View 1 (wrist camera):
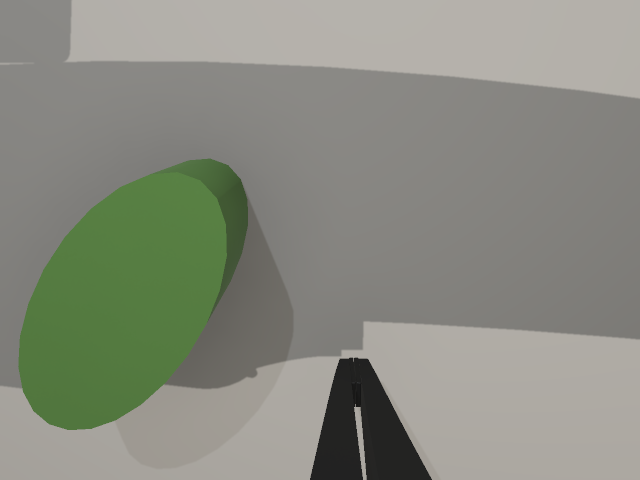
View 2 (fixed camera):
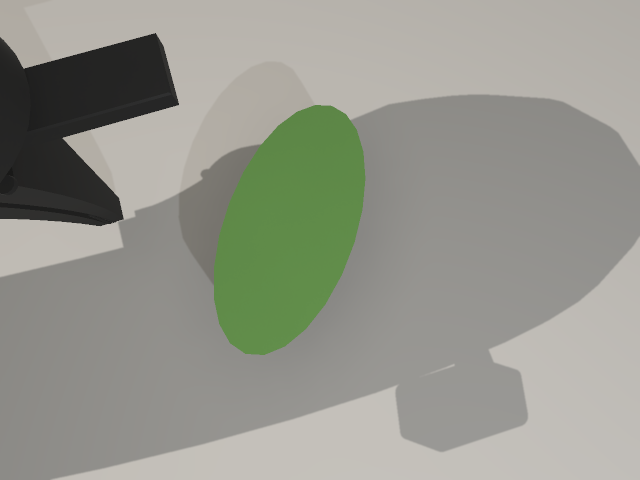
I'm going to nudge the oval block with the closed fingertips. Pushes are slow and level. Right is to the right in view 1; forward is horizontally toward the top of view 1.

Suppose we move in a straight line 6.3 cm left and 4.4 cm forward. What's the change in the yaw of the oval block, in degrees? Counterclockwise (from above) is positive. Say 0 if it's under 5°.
23

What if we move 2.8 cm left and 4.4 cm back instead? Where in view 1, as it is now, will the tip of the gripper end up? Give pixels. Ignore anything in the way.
(287, 455)
